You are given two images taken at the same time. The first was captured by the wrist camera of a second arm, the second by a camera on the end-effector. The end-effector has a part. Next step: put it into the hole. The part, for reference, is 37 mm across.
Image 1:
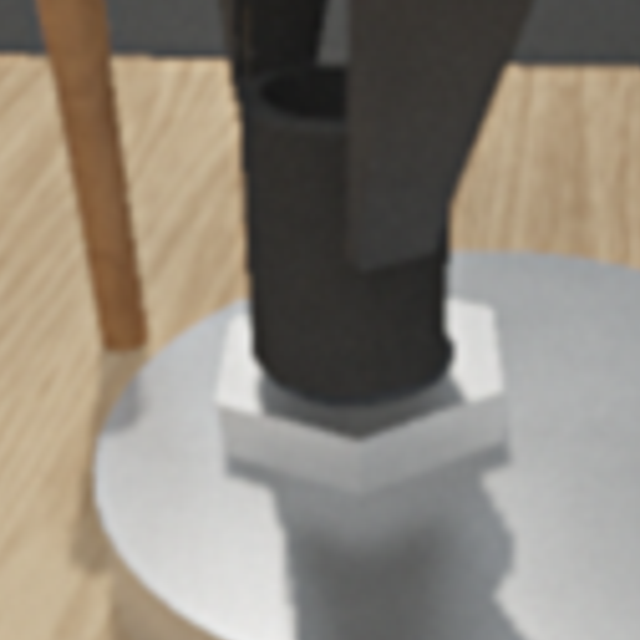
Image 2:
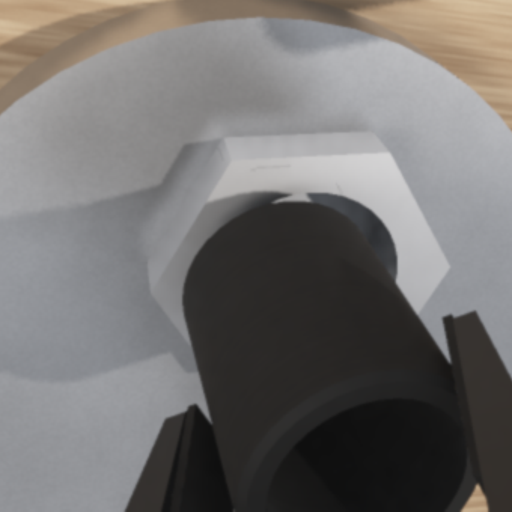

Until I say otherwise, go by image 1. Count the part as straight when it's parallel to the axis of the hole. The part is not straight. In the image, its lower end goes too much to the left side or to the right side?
left

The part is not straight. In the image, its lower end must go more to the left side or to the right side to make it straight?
right

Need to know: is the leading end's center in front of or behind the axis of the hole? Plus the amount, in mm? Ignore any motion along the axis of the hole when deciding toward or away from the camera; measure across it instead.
in front, 6.2 mm

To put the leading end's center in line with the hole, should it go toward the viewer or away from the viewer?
away

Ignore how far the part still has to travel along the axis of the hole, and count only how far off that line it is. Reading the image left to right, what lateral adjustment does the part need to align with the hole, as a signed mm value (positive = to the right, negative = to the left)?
+2.0 mm

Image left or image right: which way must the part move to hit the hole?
Image right

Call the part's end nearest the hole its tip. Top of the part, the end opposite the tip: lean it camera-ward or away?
Camera-ward

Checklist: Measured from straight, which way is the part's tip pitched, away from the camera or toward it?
The tip is pitched 3° toward the camera.
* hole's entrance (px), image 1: (360, 353)
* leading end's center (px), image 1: (349, 346)
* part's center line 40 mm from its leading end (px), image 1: (346, 142)
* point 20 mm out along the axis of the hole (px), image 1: (354, 260)
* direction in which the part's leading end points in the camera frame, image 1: [-0.03, 0.89, 0.46]
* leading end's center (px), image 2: (281, 288)
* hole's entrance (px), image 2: (307, 279)
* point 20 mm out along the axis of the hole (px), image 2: (332, 337)
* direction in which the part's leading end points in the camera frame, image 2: [-0.30, -0.39, 0.87]
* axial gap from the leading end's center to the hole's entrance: 5.3 mm
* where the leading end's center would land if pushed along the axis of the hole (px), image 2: (275, 274)
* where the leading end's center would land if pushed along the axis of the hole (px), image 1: (351, 370)

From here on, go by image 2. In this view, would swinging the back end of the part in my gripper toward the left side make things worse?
No

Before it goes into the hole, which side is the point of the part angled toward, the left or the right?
It's angled toward the left.
